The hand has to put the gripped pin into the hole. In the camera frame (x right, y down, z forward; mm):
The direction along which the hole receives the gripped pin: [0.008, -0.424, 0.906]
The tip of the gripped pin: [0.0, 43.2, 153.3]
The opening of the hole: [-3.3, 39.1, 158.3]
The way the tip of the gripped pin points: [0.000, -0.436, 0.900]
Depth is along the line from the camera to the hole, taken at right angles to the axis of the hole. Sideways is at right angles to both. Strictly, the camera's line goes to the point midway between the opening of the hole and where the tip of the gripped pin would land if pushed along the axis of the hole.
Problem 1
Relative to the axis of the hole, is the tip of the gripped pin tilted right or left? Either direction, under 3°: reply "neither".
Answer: neither

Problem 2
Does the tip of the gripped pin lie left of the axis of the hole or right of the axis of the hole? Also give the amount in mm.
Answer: Right, 3.4 mm

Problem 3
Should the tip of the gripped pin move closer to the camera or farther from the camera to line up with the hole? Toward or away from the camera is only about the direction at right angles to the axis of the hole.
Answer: Closer

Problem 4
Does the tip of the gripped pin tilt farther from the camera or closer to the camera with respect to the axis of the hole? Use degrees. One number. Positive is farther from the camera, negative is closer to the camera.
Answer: -1
